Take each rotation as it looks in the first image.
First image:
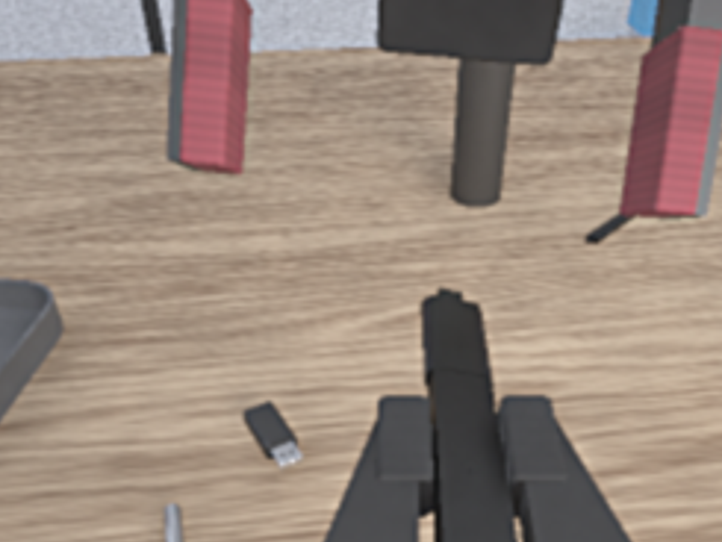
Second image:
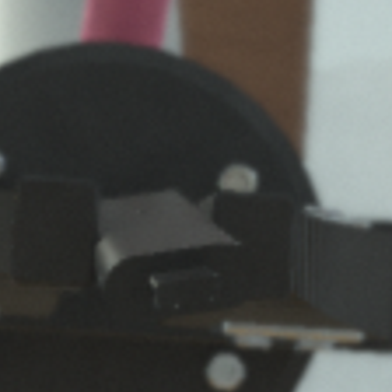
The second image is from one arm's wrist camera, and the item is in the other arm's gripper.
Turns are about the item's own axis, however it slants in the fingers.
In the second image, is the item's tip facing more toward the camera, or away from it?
toward
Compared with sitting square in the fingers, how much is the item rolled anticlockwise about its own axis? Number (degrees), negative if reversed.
-13
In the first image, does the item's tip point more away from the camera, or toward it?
away
